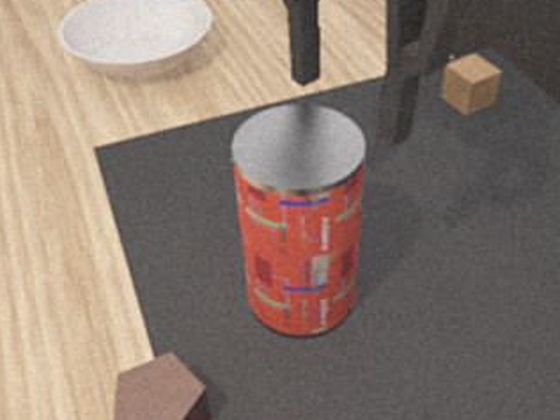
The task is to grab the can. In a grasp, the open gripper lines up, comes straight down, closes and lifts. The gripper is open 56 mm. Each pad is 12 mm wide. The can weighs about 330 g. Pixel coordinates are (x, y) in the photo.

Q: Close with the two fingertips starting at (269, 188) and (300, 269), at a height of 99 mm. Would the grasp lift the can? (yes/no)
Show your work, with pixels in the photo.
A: Way in: a finger hits the can at (279, 151).
Answer: no
